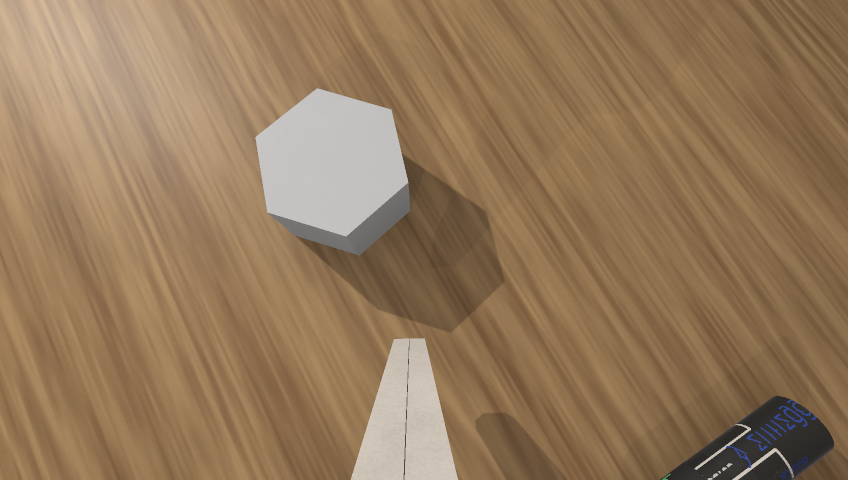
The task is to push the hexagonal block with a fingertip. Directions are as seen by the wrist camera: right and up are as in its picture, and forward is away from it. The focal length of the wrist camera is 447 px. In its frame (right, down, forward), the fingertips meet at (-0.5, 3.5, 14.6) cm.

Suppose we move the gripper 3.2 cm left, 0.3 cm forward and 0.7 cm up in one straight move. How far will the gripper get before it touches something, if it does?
All the way

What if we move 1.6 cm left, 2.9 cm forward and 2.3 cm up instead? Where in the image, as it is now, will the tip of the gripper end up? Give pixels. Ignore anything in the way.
(371, 269)

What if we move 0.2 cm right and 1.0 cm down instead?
(415, 377)

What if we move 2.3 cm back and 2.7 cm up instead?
(407, 267)

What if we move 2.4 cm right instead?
(482, 346)
